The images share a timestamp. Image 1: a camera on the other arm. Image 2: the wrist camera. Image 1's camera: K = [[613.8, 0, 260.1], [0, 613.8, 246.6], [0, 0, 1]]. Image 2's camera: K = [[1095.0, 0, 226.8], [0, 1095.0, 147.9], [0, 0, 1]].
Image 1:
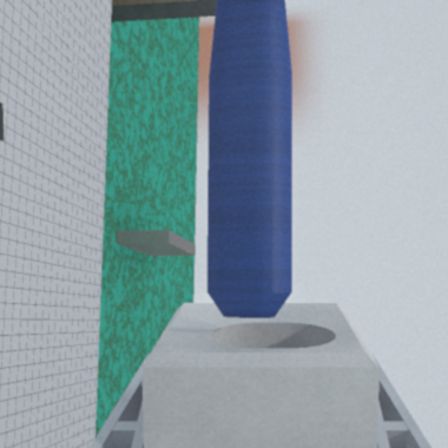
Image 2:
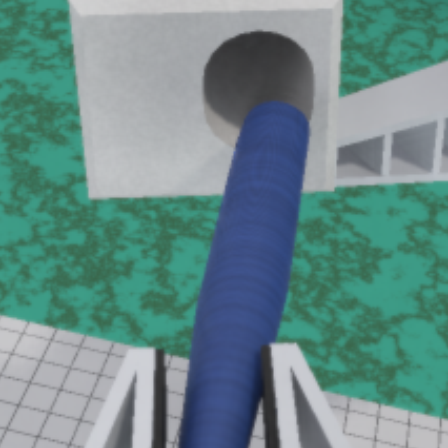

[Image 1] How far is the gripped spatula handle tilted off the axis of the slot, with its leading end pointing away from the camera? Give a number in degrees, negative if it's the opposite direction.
-10
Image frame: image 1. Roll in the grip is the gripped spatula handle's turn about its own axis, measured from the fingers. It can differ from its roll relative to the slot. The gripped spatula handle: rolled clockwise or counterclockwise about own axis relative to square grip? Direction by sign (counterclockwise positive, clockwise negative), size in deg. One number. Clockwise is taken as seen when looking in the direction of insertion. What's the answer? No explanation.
-17
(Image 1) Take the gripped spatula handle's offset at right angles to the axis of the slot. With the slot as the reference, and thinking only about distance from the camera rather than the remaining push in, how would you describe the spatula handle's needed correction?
Further from the camera
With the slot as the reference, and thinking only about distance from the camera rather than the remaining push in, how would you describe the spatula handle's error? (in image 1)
Closer to the camera than the target
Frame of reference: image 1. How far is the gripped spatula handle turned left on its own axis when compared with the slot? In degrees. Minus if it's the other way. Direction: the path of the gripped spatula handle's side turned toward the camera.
17
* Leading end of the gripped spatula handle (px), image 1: (249, 317)
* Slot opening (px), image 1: (272, 334)
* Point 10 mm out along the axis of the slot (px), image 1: (273, 275)
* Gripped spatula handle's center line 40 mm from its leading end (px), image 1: (250, 74)
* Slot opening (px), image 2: (258, 93)
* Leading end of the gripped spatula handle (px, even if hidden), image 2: (274, 127)
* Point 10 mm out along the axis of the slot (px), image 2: (262, 128)
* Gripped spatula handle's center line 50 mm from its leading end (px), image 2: (229, 362)
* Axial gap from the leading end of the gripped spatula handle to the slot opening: 3.5 mm
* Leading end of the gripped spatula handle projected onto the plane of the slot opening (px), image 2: (273, 115)
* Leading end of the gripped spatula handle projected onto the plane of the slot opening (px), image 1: (249, 337)
